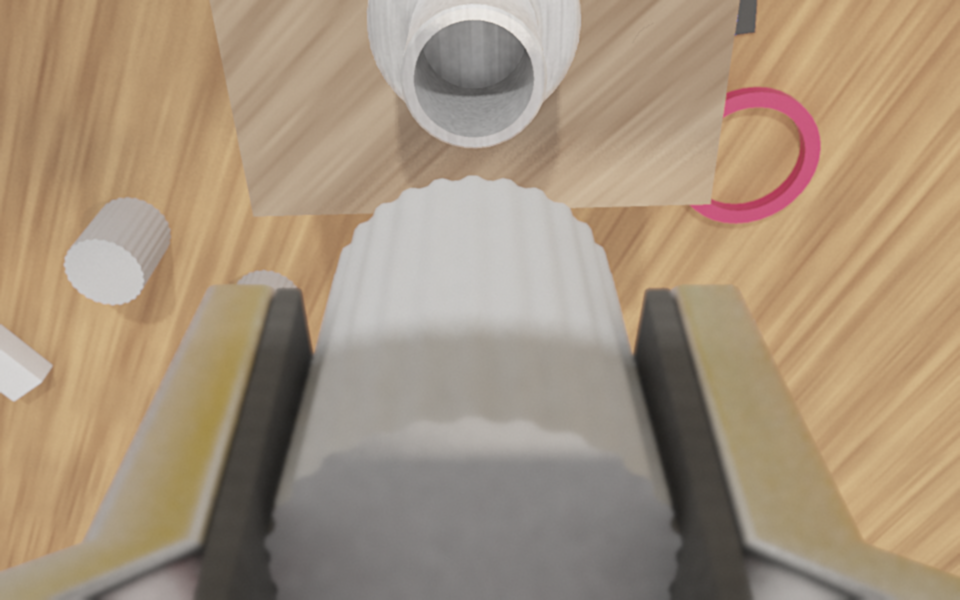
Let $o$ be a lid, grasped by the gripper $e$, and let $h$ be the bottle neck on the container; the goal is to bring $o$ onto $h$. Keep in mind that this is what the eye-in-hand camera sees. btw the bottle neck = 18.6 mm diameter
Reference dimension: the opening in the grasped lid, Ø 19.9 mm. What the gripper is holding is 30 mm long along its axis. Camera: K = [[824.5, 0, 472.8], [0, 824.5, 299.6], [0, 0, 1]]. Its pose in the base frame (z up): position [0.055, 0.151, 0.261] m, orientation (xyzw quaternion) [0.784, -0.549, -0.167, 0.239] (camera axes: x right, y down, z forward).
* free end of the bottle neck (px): (473, 80)
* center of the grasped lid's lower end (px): (473, 303)
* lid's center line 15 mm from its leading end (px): (473, 412)
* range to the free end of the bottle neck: 10.8 cm
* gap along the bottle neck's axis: 39.2 mm
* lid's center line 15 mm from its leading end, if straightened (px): (473, 412)
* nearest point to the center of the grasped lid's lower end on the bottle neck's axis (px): (474, 232)
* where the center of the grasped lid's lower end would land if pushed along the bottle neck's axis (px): (473, 136)

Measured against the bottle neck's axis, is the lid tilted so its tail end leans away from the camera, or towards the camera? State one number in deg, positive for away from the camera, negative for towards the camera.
0

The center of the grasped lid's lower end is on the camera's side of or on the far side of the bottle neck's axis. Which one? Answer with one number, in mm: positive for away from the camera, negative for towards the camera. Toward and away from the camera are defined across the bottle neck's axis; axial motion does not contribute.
7.4

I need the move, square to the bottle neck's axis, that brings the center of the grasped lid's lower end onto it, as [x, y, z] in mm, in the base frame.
[7.0, 2.5, 0.0]

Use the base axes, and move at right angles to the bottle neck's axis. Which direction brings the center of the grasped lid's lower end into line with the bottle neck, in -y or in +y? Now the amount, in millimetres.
2.5 mm +y

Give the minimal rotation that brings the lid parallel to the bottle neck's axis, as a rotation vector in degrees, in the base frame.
[0, 0, 0]

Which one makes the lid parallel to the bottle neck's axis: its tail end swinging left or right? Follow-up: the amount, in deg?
0°
